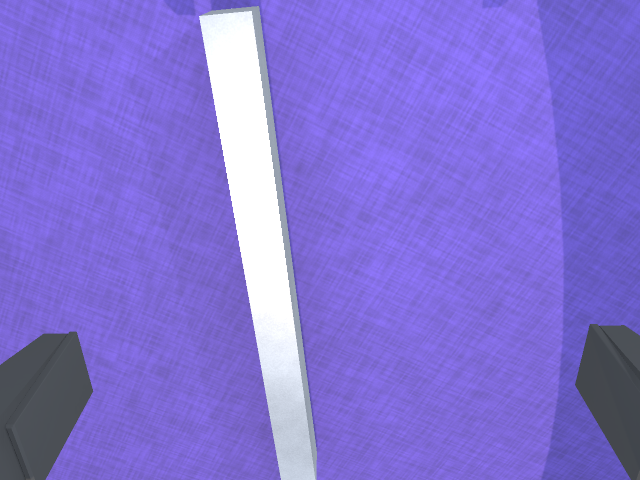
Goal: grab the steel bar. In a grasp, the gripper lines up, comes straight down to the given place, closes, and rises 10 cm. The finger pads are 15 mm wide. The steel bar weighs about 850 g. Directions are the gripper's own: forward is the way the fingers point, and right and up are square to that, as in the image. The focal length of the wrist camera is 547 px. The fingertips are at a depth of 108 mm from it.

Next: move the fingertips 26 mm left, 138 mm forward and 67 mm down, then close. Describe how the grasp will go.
It's held firmly, and lifts cleanly.

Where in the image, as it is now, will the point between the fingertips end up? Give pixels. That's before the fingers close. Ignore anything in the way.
[275, 283]

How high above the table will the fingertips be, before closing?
6 mm
